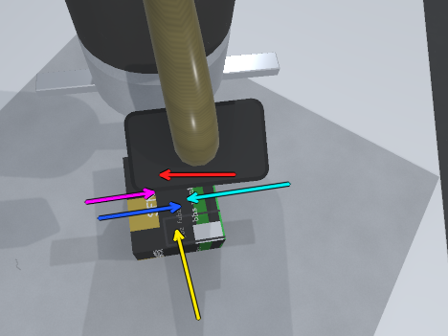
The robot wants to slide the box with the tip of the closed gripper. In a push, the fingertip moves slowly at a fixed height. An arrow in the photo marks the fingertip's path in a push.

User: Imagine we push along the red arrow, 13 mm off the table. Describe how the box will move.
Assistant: It slides, and turns counterclockwise by about 35° (seen from above).
